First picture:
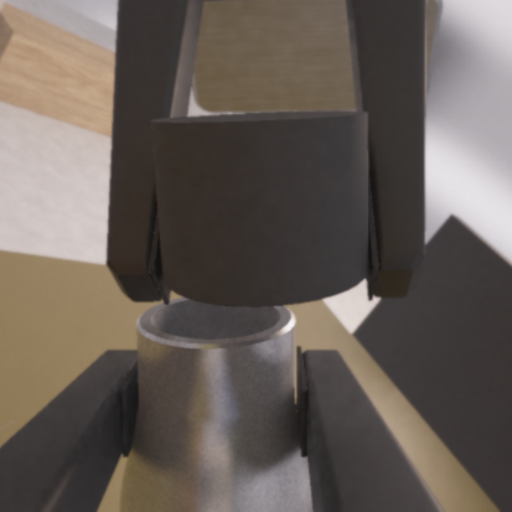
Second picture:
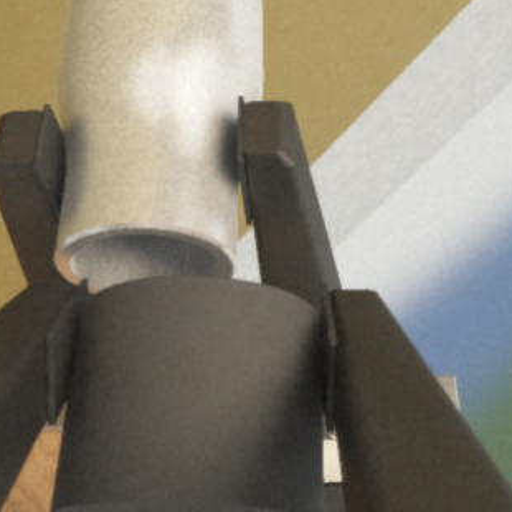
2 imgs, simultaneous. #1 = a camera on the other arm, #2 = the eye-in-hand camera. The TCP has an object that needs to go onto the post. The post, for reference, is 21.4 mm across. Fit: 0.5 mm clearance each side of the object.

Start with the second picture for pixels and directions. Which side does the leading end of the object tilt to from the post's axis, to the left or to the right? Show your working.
Leading end at (202, 319)
10 mm back along its center line: (196, 410)
If it were straight, that would be at (199, 409)
The difference has a component of 2.9 px to the left
At about 9.4 px/mm, that's 2.9 / 9.4 = 0.3 mm
Its back end leans asin(0.3 / 10) = 2° that way, so its leading end points to the right
So: right

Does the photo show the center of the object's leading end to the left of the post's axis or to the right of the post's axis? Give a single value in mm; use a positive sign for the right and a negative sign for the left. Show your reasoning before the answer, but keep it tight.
Leading end at (202, 319), post at (146, 268)
Gap along the axis ≈ 6.3 mm
Pushed straight on, it lands at (204, 268)
Its miss has a component of 57.7 px to the right
Scale that way ≈ 8.52 px/mm
Offset = 57.7 / 8.52 = 6.8 mm
So: 6.8

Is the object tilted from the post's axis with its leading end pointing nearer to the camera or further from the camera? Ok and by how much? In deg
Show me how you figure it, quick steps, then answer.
If it were straight, the object would be seen about 69° from end-on
It's seen about 71° from end-on
Its back end leans 71 - 69 = 2° further from the camera, so its leading end points nearer to the camera
So: nearer, 2 deg
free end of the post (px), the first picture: (216, 315)
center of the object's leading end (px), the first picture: (265, 272)
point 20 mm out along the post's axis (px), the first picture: (214, 169)
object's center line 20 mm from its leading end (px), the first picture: (259, 121)
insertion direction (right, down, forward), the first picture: [0.00, 0.99, 0.16]
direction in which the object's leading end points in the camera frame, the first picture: [0.04, 0.98, 0.20]
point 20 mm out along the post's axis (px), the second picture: (132, 447)
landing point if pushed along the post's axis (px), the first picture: (266, 317)
